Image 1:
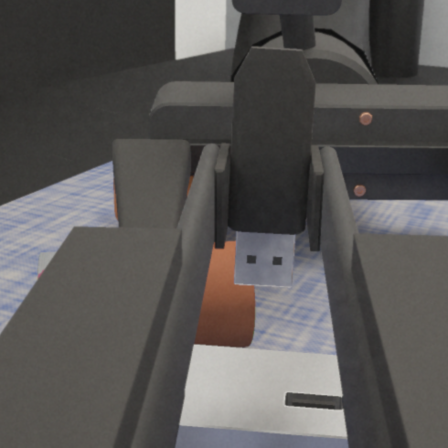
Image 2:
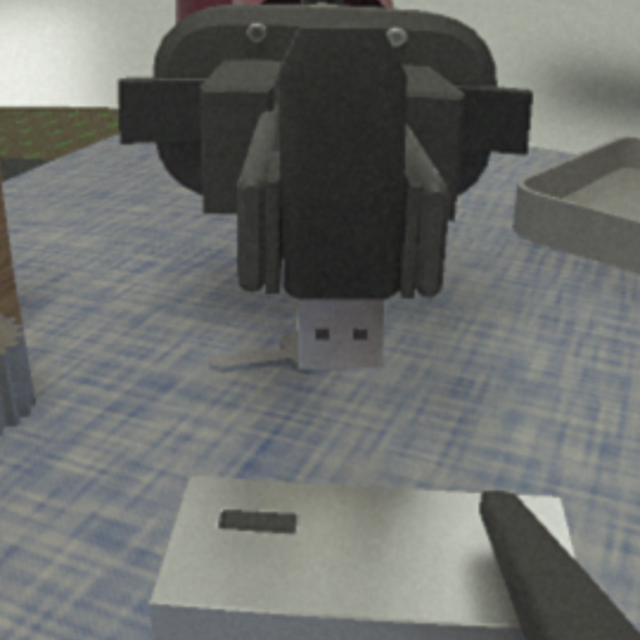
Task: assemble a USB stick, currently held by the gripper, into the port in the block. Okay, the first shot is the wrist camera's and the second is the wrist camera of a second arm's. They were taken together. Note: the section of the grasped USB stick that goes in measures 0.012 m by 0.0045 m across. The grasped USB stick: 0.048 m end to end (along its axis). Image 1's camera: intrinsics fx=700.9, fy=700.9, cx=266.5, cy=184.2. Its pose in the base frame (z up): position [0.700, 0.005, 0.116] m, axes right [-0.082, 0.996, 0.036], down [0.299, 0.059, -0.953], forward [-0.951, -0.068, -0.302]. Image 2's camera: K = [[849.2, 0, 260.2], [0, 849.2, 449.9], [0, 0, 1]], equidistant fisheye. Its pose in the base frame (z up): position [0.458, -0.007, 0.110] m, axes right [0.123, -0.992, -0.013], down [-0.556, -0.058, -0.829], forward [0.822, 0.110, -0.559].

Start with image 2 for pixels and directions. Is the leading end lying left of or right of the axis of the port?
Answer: right
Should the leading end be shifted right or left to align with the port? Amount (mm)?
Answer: left, 12 mm
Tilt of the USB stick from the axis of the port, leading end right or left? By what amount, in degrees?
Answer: right, 1°
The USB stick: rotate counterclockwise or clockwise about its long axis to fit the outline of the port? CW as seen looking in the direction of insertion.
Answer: clockwise
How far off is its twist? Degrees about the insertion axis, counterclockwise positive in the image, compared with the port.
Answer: +4
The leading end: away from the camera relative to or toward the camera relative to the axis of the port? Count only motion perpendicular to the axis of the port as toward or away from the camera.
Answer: away
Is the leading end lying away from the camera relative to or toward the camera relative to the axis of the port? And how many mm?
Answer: away, 1 mm
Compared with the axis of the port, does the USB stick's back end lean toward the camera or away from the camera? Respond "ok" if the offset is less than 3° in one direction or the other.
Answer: toward
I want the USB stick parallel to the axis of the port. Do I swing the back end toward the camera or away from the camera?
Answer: away
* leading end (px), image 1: (263, 282)
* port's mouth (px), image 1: (313, 401)
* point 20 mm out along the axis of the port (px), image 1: (318, 320)
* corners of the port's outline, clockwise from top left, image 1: (285, 392), (342, 396), (342, 410), (284, 406)
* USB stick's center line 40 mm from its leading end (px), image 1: (274, 90)
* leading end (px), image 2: (340, 360)
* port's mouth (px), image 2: (258, 521)
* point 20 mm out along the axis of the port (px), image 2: (256, 417)
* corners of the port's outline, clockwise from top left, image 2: (221, 509), (298, 514), (295, 534), (216, 529)
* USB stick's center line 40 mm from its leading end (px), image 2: (342, 87)
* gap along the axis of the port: 29 mm
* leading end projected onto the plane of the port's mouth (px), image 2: (333, 518)
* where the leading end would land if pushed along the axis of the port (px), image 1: (258, 402)
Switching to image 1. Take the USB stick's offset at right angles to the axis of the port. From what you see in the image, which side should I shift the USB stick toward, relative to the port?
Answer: The right
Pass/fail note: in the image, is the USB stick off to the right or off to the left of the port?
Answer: Off to the left
